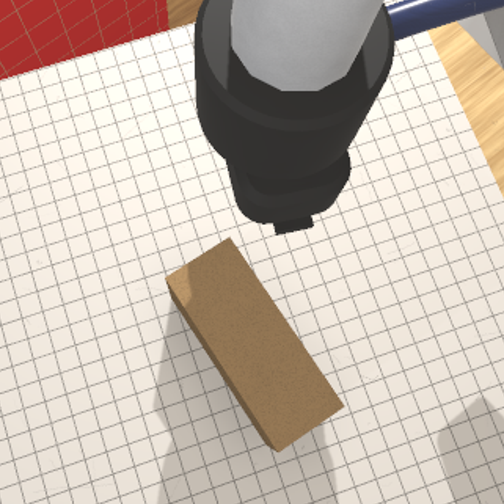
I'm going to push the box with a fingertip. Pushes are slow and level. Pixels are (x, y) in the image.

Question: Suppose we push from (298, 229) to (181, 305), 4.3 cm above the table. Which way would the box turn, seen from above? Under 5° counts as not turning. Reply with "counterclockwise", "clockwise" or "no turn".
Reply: counterclockwise
